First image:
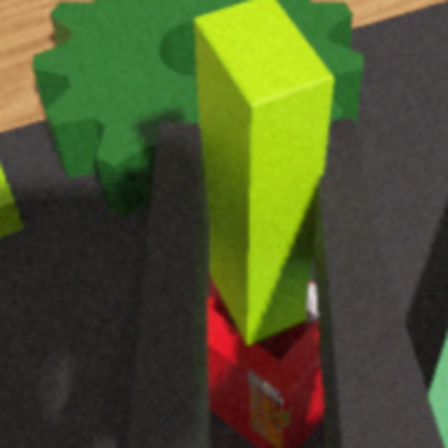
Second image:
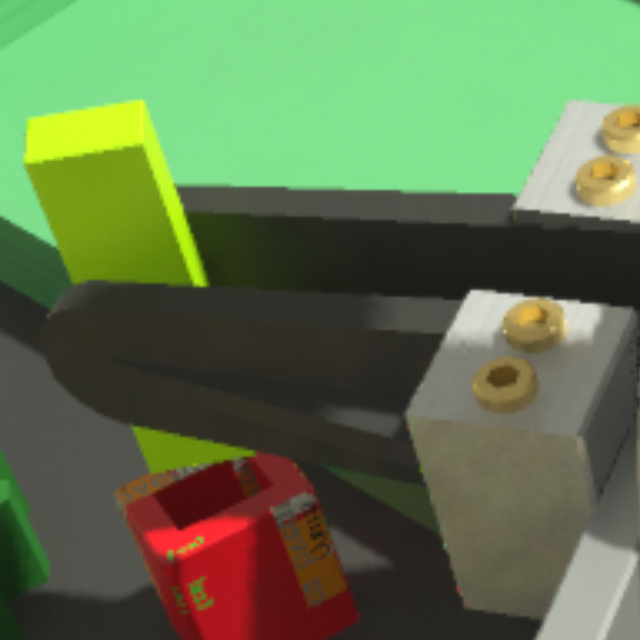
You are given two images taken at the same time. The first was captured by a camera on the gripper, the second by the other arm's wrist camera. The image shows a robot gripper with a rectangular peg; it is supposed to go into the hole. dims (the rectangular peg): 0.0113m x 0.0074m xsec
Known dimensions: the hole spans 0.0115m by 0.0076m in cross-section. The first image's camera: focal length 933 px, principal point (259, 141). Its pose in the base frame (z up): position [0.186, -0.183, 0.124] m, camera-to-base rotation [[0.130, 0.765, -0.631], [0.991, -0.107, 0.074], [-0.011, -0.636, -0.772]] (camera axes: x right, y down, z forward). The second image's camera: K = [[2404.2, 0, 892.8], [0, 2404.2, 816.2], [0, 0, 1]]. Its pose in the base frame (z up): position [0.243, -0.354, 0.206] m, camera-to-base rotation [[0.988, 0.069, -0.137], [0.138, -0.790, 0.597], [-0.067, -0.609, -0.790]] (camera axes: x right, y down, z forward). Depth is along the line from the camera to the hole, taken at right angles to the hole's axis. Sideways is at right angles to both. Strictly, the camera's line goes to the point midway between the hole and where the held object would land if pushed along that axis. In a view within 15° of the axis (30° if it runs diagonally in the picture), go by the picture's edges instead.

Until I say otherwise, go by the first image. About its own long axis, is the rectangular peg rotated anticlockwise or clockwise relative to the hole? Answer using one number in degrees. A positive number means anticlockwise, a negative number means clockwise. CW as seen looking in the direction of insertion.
-24

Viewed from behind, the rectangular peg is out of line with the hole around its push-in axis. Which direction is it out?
Clockwise

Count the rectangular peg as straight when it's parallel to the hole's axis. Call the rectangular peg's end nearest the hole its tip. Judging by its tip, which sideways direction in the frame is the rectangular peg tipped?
Left

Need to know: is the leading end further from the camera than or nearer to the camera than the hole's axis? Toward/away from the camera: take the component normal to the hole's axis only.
Nearer

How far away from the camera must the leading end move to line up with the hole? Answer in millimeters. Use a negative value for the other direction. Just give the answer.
2.1

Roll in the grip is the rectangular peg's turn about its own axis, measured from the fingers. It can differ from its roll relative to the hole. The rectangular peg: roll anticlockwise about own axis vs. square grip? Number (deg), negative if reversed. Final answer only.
25

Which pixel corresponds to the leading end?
(255, 293)

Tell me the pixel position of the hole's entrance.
(263, 312)

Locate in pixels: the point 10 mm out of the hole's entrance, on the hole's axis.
(262, 269)

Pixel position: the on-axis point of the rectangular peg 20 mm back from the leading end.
(258, 188)

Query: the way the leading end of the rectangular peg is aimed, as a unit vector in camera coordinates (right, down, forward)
[-0.02, 0.64, 0.77]

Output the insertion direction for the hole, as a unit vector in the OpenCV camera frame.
[0.01, 0.64, 0.77]

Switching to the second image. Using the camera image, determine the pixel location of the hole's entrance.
(212, 489)

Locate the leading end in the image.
(204, 443)

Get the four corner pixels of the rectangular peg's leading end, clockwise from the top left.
(152, 430), (255, 412), (256, 456), (151, 475)

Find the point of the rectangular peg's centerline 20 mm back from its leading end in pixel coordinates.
(147, 295)

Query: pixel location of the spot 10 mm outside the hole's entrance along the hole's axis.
(185, 423)

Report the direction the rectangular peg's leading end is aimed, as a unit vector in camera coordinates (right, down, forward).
[0.07, 0.63, 0.77]

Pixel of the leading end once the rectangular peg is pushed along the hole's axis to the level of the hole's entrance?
(226, 498)

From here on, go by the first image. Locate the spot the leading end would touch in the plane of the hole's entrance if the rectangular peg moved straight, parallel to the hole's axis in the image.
(256, 327)

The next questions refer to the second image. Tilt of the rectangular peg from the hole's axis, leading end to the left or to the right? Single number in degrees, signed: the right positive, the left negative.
-1
